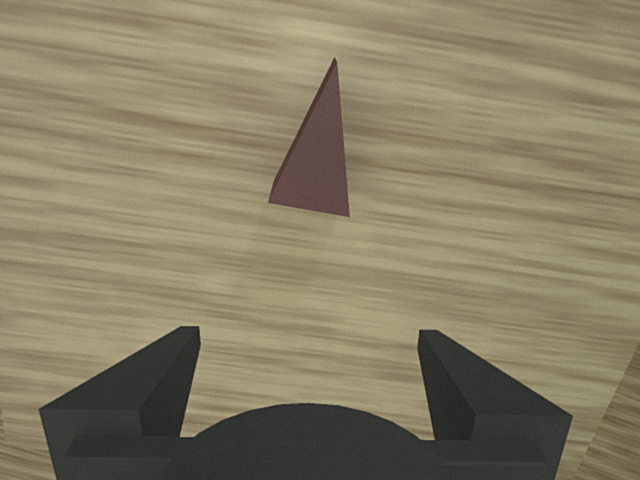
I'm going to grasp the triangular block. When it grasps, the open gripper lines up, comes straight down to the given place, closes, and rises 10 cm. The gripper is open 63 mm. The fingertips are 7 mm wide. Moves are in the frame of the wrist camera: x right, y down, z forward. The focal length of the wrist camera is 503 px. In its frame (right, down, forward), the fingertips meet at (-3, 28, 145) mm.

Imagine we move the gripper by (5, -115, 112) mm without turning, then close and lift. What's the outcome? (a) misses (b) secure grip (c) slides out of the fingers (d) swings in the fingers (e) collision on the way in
b
